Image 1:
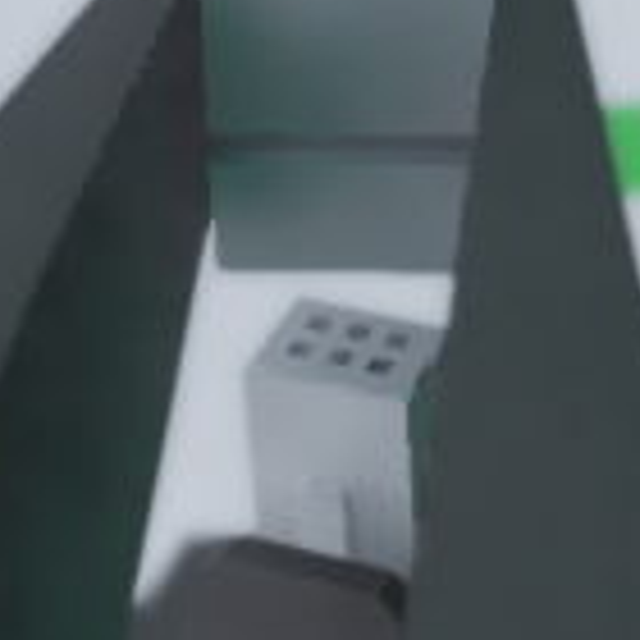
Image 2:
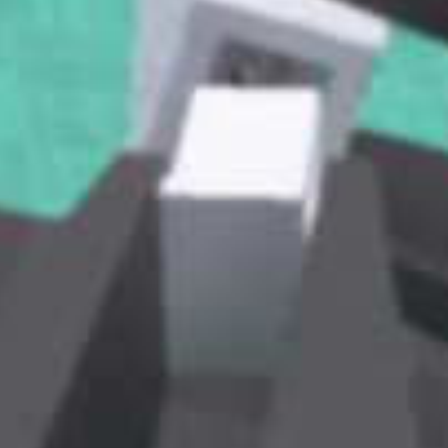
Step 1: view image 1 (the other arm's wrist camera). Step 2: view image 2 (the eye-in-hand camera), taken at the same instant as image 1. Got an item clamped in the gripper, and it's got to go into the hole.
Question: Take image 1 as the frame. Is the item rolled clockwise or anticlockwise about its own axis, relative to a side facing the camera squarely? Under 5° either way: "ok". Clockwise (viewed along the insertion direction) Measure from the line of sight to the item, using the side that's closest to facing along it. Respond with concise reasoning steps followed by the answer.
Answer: Across its leading end, its midline runs from [268, 326] to [431, 363]
Square to the camera, that would run from [259, 352] to [438, 336]
So it's rolled about 27° anticlockwise
=> anticlockwise
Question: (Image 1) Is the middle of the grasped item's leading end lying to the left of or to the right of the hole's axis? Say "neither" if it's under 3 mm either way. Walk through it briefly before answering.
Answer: Leading end at [349, 344], hole at [370, 220]
Gap along the axis ≈ 8.4 mm
Pushed straight in, it lands at [345, 219]
Its miss has a component of 24.6 px to the left
Scale that way ≈ 17.47 px/mm
Offset = 24.6 / 17.47 = 1.4 mm
=> neither
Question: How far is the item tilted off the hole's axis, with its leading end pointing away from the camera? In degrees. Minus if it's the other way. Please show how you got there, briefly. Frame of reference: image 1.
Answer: Leading end at [349, 344]
10 mm back along its center line: [358, 478]
If it were straight, that would be at [354, 489]
The difference has a component of 9.7 px further from the camera
At about 9.7 px/mm, that's 9.7 / 9.7 = 1.0 mm
Its rear end leans asin(1.0 / 10) = 6° that way, so its leading end points nearer to the camera
=> -6
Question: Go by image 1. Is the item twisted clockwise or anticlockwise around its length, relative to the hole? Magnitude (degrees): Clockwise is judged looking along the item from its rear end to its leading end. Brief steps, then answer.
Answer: Across its leading end, its midline runs from [268, 326] to [431, 363]
Matched to the hole, that would run from [260, 345] to [438, 344]
So it's rolled about 19° anticlockwise
=> 19° anticlockwise
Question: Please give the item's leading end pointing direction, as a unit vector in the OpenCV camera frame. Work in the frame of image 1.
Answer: [-0.01, -0.90, -0.44]
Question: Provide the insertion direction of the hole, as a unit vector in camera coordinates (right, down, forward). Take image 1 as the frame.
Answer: [0.01, -0.94, -0.35]
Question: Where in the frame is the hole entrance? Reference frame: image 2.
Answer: [254, 121]
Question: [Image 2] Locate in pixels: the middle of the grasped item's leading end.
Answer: [259, 163]
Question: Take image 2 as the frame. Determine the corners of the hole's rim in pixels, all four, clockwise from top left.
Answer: [222, 35], [335, 67], [284, 203], [173, 173]
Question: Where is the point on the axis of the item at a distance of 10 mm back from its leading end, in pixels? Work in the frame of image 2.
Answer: [242, 241]
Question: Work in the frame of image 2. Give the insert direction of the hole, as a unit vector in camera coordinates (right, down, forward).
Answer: [-0.07, -0.47, 0.88]
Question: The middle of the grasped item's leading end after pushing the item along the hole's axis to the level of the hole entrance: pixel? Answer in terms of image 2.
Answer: [258, 102]
